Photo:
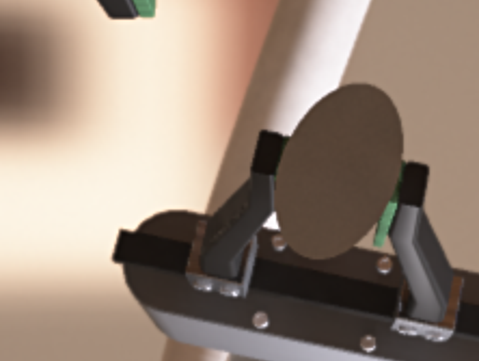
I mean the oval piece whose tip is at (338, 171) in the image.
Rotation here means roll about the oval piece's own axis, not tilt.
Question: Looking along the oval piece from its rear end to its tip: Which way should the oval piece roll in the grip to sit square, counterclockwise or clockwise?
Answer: clockwise
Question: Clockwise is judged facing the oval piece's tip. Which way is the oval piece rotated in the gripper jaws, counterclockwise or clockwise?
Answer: clockwise
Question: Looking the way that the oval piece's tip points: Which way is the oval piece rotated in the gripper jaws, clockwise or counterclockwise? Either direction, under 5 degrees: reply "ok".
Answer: counterclockwise
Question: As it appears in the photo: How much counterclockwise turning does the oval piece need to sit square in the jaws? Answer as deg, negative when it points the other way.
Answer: 11
